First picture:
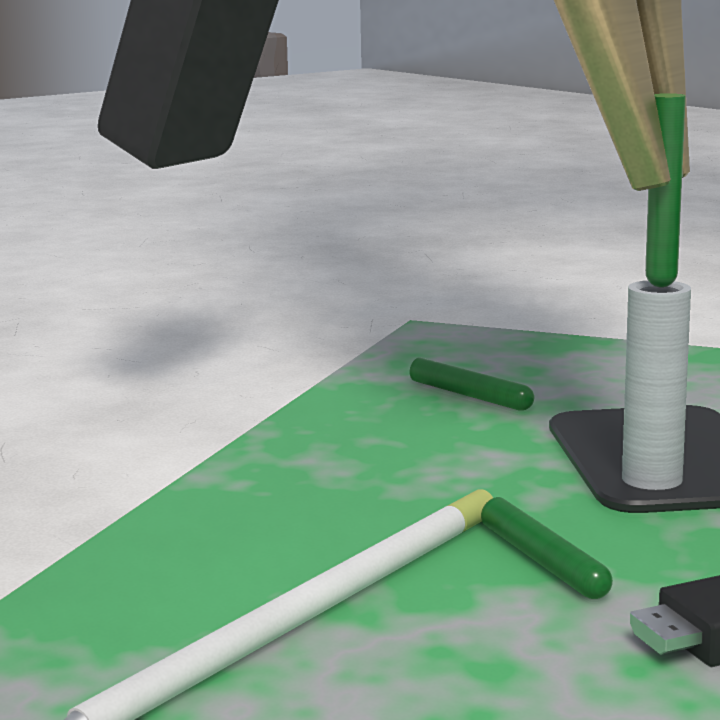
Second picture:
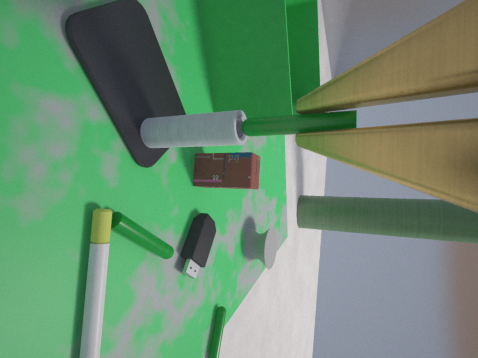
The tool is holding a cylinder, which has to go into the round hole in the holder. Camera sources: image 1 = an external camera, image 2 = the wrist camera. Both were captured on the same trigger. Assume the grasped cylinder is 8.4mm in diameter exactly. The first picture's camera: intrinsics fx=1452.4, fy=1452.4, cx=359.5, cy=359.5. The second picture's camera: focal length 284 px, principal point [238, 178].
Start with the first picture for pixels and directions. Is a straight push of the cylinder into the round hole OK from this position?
Yes. It's lined up and straight, so slide it straight in.
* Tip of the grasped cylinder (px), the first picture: [661, 286]
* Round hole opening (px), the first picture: [659, 287]
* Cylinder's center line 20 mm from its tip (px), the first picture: [664, 211]
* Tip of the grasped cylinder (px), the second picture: [242, 127]
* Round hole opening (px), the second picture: [241, 127]
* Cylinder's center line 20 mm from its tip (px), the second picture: [284, 125]
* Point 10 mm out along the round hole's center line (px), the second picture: [261, 126]
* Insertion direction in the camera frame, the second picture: [-0.91, -0.02, 0.41]
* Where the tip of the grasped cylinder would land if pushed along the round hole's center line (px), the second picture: [241, 127]
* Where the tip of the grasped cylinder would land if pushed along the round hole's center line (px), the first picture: [661, 287]
